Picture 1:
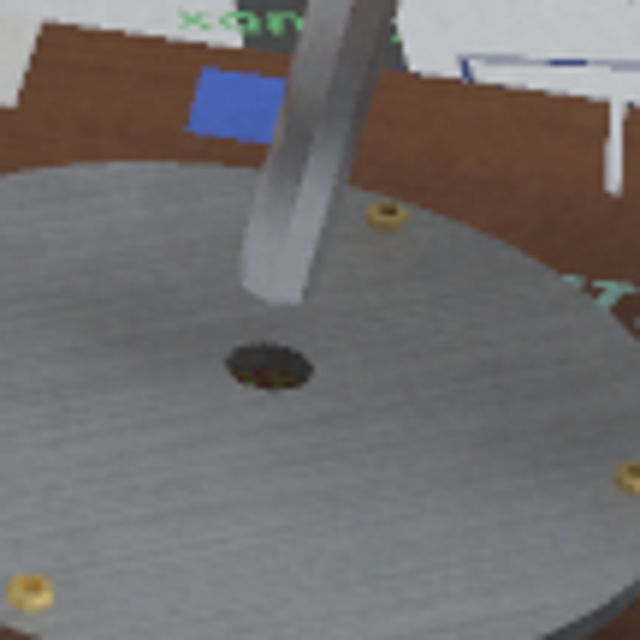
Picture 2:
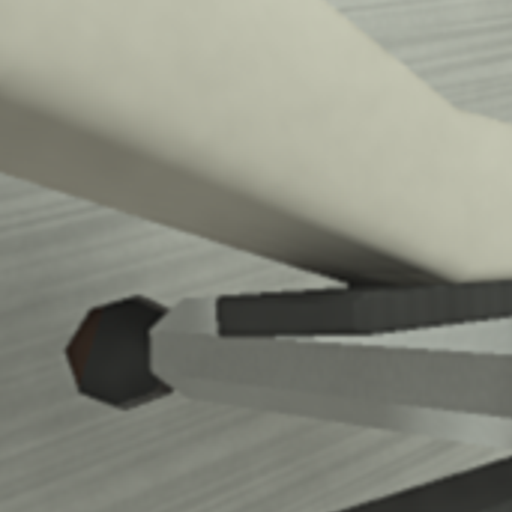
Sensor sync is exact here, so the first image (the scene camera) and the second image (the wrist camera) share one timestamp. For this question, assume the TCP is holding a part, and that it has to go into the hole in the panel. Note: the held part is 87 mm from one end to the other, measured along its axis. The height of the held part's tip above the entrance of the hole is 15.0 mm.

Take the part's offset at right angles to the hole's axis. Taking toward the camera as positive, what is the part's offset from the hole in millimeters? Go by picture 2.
-1 mm
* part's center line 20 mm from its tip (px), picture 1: (310, 158)
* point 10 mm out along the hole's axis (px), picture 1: (278, 307)

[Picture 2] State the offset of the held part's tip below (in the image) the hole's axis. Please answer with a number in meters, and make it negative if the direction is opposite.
-0.001

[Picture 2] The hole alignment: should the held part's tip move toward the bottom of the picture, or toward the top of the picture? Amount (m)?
0.001 m down
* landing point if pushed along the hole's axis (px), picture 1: (261, 371)

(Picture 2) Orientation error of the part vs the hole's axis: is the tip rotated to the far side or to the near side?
far side

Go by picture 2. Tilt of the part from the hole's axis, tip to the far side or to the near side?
far side
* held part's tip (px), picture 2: (208, 346)
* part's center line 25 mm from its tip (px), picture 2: (308, 354)
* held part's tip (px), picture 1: (276, 281)
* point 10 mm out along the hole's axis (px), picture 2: (173, 356)
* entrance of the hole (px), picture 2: (132, 352)
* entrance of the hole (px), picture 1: (269, 366)
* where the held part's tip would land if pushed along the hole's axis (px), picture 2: (144, 341)
